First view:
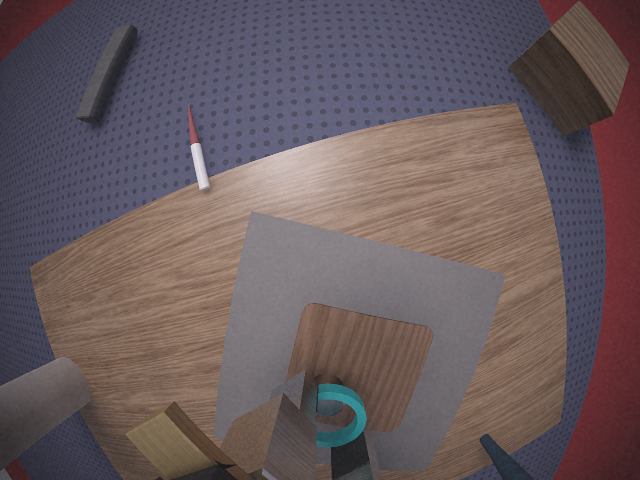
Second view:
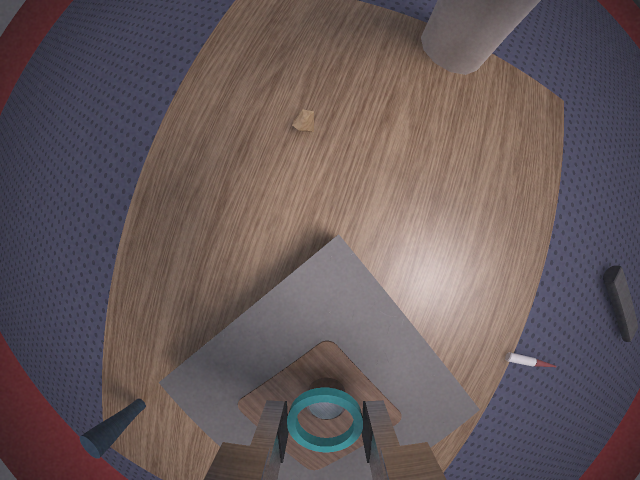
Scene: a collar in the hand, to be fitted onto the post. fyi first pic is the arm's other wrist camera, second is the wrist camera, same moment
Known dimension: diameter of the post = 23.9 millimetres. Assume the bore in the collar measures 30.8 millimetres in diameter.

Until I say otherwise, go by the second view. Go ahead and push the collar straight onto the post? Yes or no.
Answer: Yes. It's lined up and straight, so push it straight on.
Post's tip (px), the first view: [325, 402]
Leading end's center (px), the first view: [327, 412]
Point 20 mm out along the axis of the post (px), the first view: [326, 423]
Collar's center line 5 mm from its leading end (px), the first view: [327, 418]
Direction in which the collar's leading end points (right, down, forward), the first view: [-0.01, -0.05, 1.00]
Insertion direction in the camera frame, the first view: [0.00, -0.01, 1.00]
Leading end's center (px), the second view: [325, 417]
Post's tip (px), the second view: [326, 406]
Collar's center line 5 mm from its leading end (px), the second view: [325, 422]
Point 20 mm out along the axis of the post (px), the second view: [325, 426]
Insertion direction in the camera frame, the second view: [0.01, 0.01, 1.00]
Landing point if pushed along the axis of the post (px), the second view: [325, 407]
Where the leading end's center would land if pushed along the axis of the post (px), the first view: [327, 402]
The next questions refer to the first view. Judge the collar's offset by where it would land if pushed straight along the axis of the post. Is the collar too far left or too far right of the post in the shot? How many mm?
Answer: Right, 0.9 mm
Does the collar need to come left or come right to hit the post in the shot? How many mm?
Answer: Left, 0.9 mm
